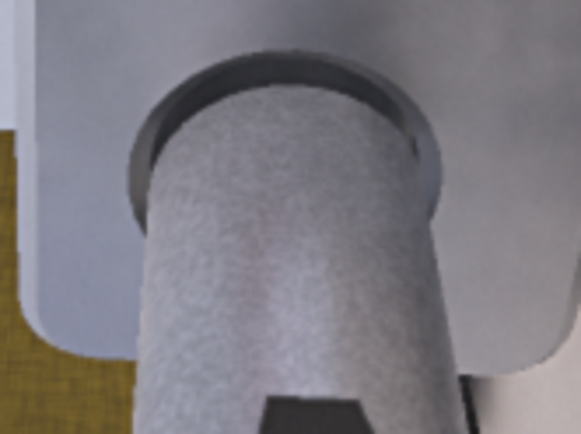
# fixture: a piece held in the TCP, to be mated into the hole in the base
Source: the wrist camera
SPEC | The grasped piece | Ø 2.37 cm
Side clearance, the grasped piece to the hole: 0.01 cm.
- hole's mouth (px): [284, 183]
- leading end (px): [286, 200]
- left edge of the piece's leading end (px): [150, 207]
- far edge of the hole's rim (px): [290, 287]
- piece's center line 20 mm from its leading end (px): [295, 361]
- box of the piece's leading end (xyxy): [150, 86, 422, 303]
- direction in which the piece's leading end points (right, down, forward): [0.00, -0.55, 0.84]
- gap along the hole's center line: 2.3 mm
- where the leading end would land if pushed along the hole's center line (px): [285, 184]
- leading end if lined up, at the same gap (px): [285, 199]

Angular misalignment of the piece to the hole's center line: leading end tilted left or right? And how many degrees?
0 degrees

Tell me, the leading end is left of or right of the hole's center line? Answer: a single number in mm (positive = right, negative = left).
0.0

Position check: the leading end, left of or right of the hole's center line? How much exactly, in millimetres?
0.0 mm

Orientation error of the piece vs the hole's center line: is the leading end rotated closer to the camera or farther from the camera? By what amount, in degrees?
0 degrees
